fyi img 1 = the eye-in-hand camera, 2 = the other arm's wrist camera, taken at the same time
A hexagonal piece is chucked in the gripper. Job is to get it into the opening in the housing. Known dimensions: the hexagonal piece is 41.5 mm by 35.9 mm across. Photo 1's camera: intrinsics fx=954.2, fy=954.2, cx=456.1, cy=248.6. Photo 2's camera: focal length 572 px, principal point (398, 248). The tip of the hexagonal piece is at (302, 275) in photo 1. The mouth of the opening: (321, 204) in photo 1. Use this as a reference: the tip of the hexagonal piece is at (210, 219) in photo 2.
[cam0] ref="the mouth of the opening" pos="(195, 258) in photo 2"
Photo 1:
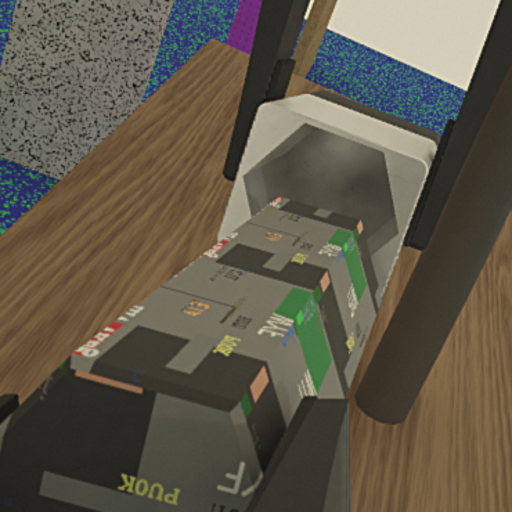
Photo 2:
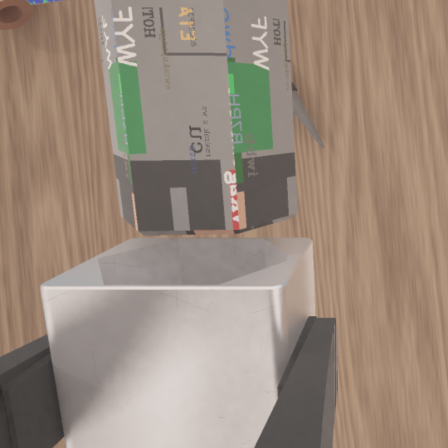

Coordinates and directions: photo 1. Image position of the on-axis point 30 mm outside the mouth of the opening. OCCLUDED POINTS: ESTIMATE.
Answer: (299, 225)

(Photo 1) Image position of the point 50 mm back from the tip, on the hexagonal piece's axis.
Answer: (258, 333)

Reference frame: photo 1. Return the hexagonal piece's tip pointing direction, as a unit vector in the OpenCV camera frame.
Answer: [0.02, -0.21, 0.98]

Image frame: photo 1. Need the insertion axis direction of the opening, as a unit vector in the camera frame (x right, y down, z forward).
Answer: [0.02, -0.20, 0.98]

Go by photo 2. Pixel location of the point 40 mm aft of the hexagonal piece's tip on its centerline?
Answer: (195, 43)

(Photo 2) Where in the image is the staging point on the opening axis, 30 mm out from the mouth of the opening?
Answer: (182, 113)

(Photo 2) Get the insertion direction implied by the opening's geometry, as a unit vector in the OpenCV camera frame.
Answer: [0.00, 0.97, 0.25]

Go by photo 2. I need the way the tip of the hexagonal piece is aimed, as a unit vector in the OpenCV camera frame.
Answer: [0.00, 0.97, 0.24]

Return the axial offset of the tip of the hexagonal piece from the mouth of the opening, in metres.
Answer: 0.0048 m

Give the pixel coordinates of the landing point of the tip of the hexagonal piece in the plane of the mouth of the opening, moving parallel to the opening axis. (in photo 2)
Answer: (212, 239)

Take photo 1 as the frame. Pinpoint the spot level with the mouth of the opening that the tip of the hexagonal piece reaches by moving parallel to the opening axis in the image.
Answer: (306, 271)

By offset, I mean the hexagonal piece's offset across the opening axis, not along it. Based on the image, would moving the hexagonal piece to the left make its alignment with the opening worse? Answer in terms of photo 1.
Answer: Yes

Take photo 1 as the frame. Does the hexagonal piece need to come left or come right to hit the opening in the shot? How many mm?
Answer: Right, 4.3 mm

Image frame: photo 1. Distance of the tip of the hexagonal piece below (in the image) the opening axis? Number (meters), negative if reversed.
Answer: 0.0172

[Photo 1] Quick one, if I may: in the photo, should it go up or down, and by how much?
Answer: Up, 17.2 mm

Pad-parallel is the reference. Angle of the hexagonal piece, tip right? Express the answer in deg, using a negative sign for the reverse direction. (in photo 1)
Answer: 0

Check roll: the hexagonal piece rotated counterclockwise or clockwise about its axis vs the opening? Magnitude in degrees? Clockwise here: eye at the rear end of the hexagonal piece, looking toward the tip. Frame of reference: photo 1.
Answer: counterclockwise, 4°

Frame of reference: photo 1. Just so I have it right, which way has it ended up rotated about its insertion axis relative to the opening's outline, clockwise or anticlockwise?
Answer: Anticlockwise
